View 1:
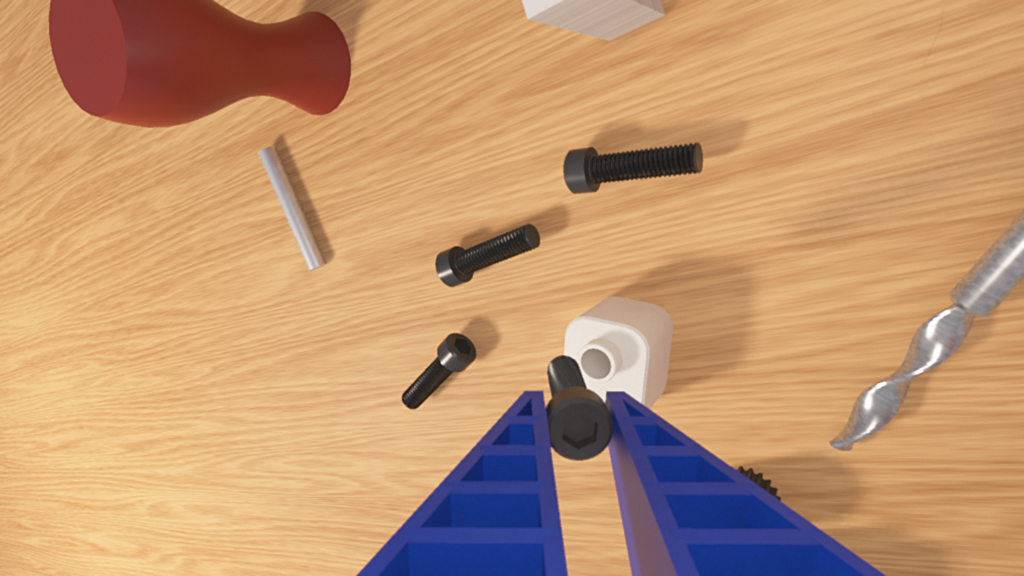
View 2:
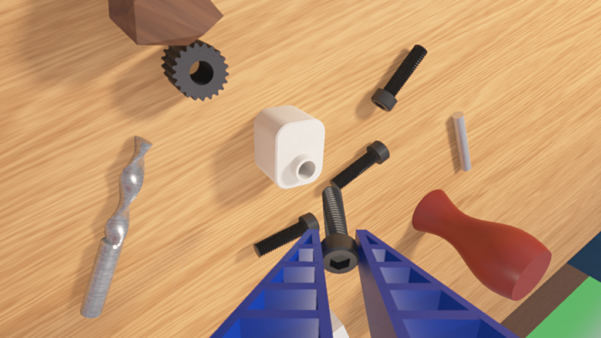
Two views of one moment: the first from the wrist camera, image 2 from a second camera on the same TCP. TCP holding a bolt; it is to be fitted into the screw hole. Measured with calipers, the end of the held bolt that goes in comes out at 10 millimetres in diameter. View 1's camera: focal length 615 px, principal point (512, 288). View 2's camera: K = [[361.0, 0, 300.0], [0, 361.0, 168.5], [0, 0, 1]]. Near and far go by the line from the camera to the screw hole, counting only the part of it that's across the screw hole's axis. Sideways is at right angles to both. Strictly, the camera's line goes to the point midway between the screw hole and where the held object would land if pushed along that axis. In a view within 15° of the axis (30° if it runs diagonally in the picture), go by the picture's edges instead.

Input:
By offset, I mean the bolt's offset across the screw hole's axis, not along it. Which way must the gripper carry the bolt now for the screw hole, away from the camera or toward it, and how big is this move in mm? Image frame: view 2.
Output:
Toward the camera, 5.0 mm.

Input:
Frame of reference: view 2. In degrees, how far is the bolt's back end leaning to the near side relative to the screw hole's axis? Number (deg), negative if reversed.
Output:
+18

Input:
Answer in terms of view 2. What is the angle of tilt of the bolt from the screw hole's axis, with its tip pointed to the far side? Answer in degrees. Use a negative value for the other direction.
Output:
+18

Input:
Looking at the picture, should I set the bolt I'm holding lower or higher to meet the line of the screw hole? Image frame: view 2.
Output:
higher

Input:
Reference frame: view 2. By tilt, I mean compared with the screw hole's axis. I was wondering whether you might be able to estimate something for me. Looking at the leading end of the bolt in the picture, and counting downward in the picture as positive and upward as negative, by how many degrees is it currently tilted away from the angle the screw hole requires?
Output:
-25°

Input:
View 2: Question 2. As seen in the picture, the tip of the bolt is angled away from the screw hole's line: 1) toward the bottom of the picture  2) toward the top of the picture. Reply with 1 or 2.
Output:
2
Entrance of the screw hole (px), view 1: (595, 363)
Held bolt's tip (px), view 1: (563, 370)
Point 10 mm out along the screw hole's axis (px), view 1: (583, 374)
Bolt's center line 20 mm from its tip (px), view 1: (569, 393)
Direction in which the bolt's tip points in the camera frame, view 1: [0.00, -0.18, 0.98]
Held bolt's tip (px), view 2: (331, 193)
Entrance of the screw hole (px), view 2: (307, 170)
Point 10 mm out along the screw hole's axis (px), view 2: (317, 178)
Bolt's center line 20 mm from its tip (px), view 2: (334, 220)
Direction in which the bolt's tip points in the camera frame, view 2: [0.00, -0.56, 0.83]
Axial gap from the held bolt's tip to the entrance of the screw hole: 19.4 mm
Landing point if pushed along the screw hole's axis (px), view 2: (311, 176)
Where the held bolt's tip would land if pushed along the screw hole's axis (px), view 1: (589, 349)

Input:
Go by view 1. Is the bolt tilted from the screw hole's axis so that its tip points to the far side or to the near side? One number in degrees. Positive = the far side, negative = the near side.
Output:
+25

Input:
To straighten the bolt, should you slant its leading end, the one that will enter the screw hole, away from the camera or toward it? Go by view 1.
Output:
toward
